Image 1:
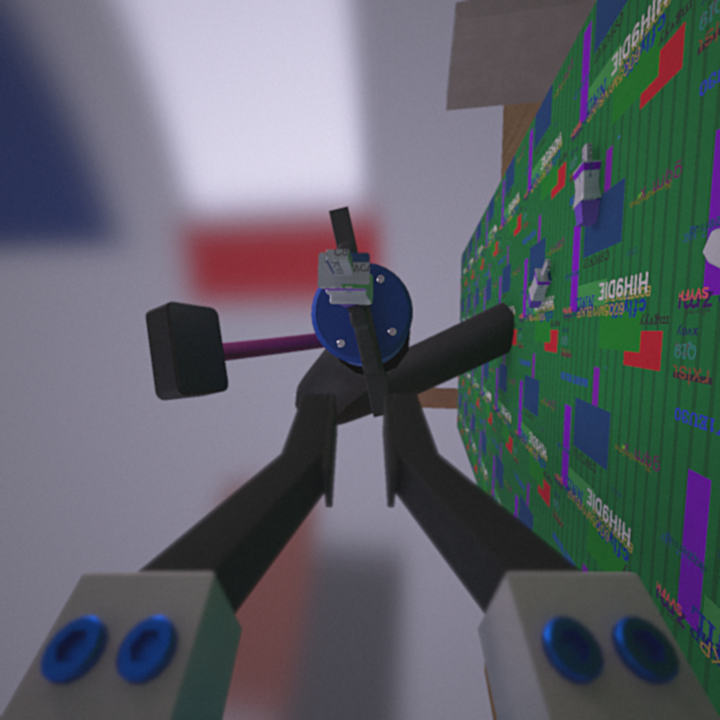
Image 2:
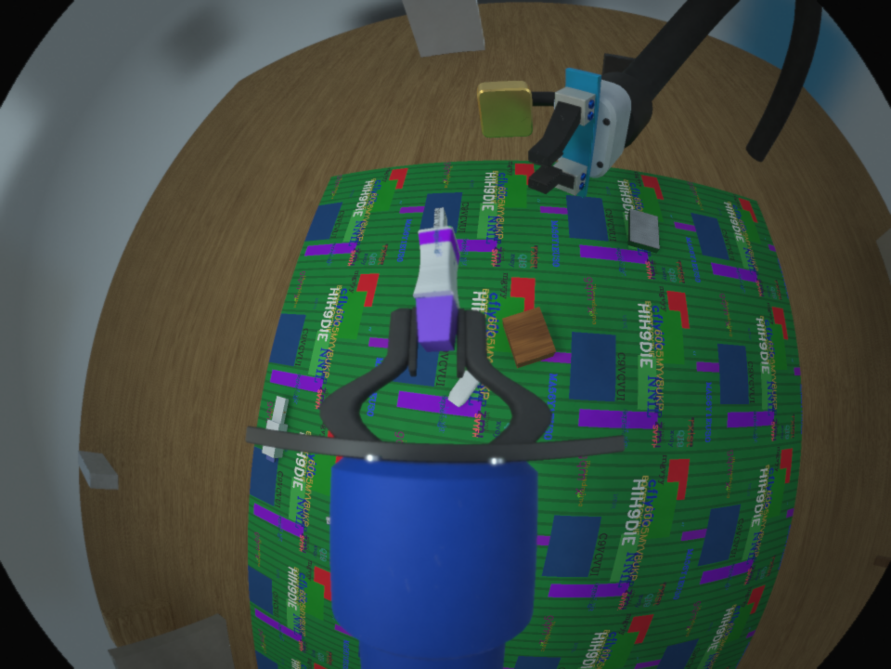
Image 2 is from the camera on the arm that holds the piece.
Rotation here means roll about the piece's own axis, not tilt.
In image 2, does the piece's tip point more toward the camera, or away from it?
Away
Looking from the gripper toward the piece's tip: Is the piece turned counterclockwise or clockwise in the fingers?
Counterclockwise
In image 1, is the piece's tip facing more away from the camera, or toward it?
Toward
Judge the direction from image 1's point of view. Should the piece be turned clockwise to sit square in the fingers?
No
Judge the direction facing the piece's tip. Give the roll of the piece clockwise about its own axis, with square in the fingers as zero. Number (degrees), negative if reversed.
14
